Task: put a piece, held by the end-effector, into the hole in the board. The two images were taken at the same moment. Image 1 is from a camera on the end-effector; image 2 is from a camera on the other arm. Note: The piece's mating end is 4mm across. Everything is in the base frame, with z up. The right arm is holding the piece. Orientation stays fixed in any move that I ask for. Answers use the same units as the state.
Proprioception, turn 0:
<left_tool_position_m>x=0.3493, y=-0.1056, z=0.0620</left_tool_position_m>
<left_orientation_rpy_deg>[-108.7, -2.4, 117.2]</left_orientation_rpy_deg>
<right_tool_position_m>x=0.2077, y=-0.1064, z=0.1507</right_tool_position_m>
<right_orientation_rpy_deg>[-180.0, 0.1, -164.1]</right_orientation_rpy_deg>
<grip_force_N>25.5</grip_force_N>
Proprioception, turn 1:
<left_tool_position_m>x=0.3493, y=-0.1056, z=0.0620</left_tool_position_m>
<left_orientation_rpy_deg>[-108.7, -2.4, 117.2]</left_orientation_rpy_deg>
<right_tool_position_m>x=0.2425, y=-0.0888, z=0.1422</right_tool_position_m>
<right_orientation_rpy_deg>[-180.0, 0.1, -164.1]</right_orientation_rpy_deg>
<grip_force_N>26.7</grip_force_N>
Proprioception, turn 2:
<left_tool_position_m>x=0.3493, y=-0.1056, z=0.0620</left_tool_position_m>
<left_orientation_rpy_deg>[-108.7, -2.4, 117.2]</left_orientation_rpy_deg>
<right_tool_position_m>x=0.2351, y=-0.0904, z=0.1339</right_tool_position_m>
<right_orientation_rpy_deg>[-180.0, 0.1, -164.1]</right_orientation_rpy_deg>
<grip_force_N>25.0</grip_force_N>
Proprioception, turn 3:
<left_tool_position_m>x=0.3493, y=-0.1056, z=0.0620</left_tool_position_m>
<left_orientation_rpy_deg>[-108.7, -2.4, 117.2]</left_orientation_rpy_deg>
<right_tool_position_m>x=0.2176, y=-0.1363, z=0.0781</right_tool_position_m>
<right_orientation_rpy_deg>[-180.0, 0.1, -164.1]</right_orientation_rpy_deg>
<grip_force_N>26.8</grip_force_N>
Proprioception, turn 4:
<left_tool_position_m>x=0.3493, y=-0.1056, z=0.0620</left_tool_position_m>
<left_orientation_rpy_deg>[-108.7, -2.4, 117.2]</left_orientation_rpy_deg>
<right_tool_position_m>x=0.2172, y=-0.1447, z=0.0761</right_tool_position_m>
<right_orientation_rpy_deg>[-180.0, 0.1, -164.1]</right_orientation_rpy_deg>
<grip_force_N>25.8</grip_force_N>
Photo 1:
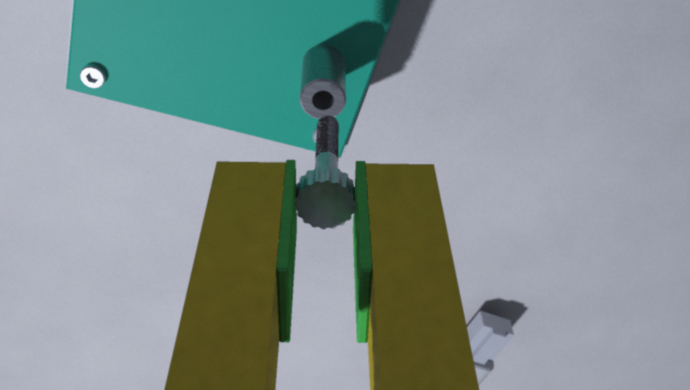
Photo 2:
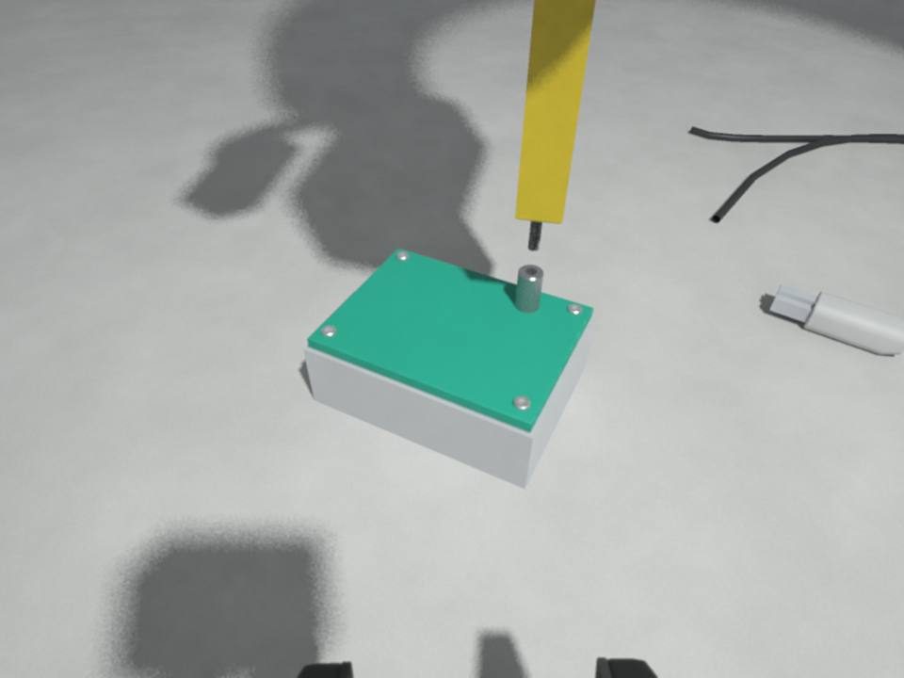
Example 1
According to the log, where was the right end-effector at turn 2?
x=0.2351, y=-0.0904, z=0.1339

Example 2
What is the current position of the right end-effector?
x=0.2172, y=-0.1447, z=0.0761

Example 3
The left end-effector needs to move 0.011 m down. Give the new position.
x=0.3493, y=-0.1056, z=0.0510

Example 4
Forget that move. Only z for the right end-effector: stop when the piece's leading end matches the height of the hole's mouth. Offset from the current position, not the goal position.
x=0.0000, y=0.0000, z=-0.0089
